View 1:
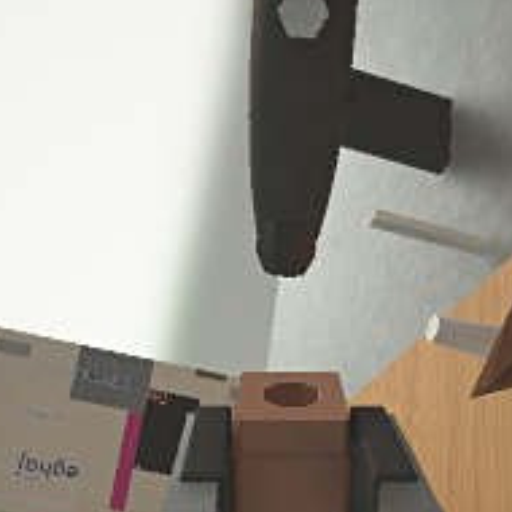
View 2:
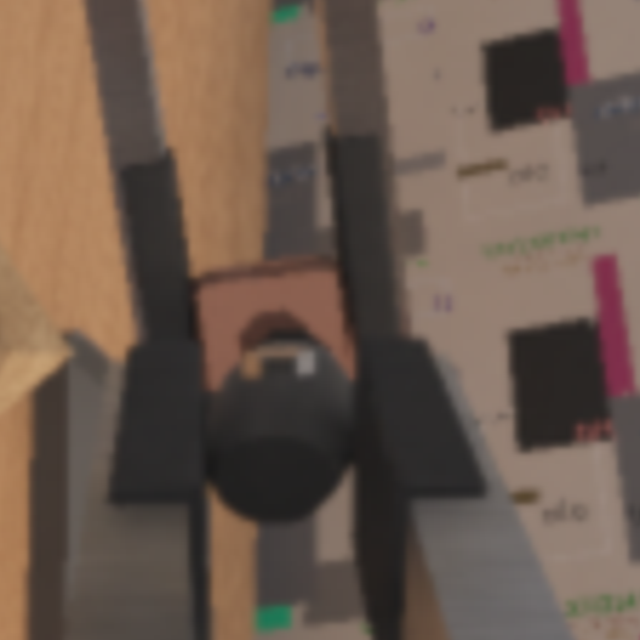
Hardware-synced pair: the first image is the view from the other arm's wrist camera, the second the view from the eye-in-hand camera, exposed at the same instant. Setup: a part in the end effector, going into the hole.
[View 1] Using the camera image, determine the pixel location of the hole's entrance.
(291, 394)

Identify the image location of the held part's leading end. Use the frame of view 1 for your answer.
(284, 271)

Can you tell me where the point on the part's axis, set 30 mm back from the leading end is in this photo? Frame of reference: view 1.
(299, 81)

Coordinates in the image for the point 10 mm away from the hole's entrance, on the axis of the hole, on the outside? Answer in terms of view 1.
(292, 346)

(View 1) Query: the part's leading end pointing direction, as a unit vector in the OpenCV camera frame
[-0.06, 0.89, 0.44]

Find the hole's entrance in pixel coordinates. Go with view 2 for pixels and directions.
(275, 347)

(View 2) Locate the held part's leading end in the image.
(292, 362)

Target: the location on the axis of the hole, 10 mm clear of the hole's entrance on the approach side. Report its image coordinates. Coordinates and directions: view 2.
(276, 354)

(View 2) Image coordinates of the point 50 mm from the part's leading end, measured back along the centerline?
(278, 450)

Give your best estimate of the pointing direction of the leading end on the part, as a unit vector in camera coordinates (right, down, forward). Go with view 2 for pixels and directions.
[0.05, -0.17, 0.98]

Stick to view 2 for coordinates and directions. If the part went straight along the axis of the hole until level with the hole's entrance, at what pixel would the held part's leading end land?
(287, 344)

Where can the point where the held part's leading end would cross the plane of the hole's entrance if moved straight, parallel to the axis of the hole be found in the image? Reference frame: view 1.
(282, 394)

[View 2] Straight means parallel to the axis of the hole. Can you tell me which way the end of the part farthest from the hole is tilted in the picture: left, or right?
Left

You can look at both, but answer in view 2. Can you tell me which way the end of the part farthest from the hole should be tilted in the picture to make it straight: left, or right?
Right

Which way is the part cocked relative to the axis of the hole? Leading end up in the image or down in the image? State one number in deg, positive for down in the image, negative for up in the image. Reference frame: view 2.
-3

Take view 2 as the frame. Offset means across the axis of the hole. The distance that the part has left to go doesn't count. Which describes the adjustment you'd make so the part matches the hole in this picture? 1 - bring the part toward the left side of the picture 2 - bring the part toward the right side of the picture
1

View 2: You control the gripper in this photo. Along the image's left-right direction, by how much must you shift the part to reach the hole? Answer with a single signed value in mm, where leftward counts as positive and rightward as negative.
+1.7 mm

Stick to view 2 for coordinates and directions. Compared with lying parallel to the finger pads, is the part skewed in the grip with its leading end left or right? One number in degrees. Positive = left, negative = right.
-5

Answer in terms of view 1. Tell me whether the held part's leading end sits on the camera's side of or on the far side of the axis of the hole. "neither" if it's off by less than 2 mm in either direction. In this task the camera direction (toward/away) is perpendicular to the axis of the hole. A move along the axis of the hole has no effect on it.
neither
